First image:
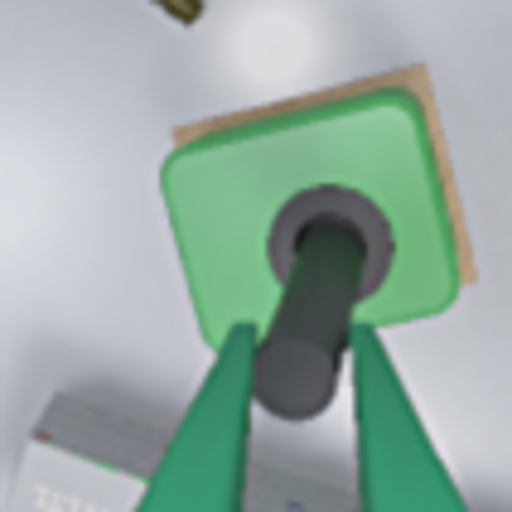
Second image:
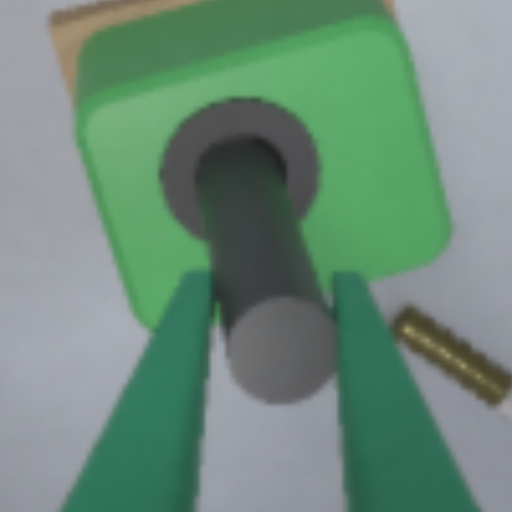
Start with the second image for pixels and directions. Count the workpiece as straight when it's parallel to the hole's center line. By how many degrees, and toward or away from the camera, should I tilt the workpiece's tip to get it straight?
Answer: 5 degrees, toward the camera.
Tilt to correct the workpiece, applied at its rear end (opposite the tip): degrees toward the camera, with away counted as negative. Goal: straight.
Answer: -5°
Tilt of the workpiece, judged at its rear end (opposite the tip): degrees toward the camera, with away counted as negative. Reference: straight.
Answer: 5°
